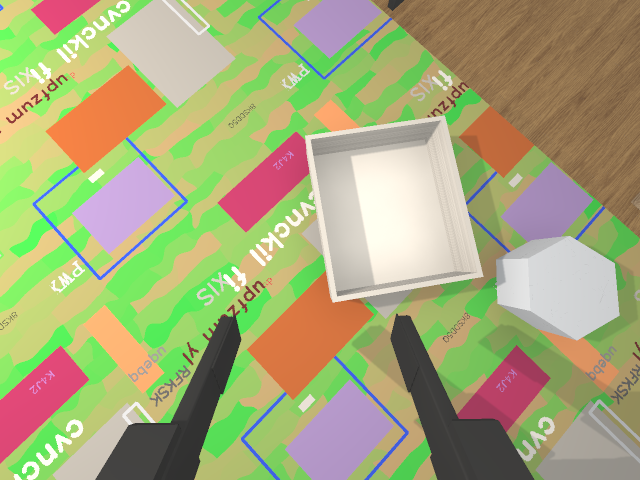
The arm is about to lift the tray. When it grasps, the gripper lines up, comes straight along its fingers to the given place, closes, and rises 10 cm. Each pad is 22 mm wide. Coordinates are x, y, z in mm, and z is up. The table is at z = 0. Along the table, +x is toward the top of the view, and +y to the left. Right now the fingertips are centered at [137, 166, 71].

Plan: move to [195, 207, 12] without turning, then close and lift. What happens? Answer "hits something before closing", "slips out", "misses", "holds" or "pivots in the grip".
hits something before closing

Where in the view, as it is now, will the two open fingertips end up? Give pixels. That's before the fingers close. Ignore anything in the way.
[218, 240] and [322, 240]

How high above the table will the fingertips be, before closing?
12 mm

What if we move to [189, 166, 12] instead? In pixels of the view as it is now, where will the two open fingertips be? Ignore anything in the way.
[264, 248] and [368, 248]

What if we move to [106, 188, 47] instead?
[217, 364] and [351, 363]

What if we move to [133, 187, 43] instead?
[222, 323] and [351, 323]

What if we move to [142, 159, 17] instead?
[269, 304] and [379, 303]

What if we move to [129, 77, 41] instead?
[375, 327] and [500, 327]

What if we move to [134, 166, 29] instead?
[257, 317] and [374, 317]

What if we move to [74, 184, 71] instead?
[202, 444] and [366, 442]
